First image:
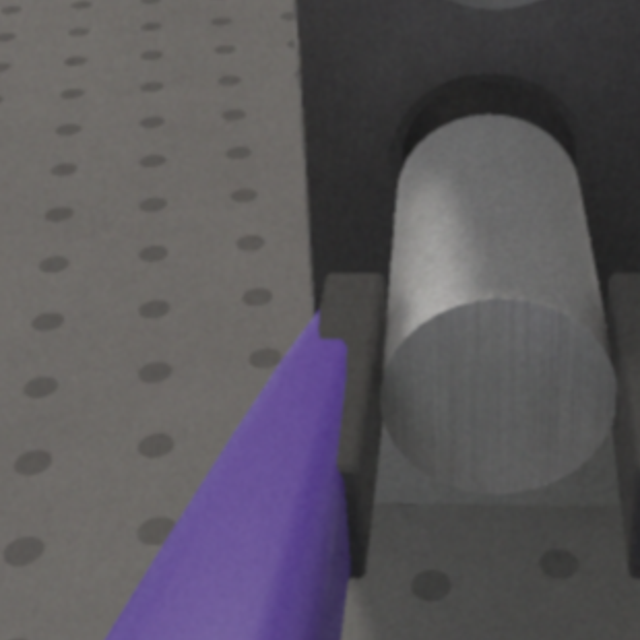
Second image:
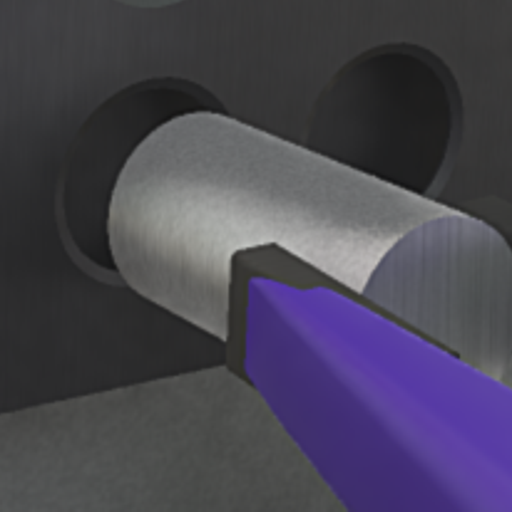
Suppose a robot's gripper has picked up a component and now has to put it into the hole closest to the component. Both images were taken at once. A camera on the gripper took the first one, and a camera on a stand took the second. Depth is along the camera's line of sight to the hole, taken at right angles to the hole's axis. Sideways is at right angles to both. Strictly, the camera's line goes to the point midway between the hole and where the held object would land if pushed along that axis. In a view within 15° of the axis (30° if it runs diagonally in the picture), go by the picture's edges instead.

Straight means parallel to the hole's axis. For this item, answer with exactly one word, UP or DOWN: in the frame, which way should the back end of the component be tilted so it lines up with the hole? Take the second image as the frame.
DOWN
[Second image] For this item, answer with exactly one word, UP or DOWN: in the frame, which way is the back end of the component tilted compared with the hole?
UP
